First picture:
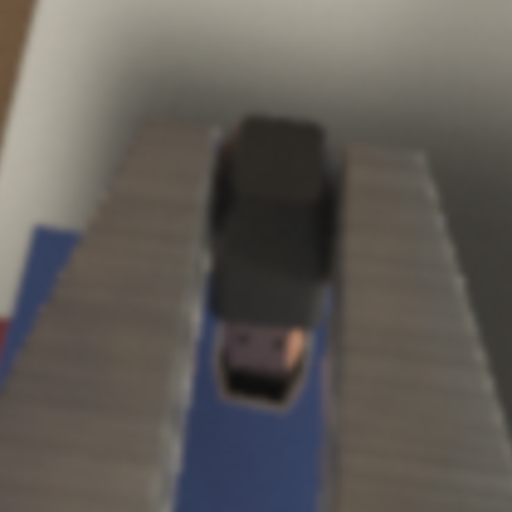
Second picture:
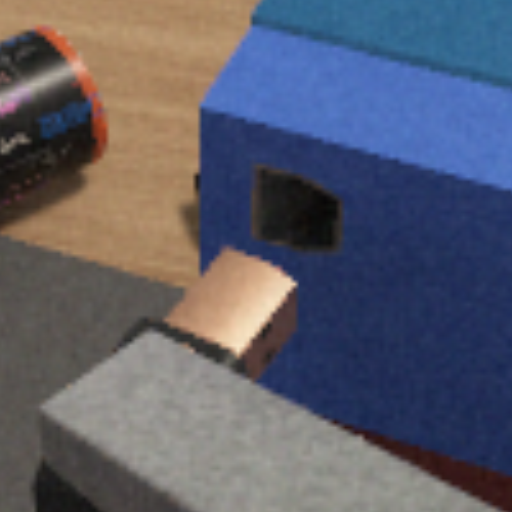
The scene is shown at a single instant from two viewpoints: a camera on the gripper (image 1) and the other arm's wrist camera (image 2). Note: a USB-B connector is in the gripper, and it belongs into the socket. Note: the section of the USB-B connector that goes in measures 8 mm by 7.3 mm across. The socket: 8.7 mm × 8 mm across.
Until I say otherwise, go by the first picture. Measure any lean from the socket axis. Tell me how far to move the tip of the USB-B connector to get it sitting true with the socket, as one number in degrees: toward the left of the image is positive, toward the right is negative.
2°
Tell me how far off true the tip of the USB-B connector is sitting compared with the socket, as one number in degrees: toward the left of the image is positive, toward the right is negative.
-2°
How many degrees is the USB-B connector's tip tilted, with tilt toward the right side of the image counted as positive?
2°
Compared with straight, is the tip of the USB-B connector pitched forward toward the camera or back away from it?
The tip is pitched forward toward the camera.
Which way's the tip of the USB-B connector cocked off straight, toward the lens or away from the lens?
Toward
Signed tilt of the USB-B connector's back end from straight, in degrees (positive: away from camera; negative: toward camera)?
+8°
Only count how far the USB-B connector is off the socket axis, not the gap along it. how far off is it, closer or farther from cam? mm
closer, 1 mm
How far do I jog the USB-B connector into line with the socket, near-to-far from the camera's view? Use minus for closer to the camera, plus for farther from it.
+1 mm
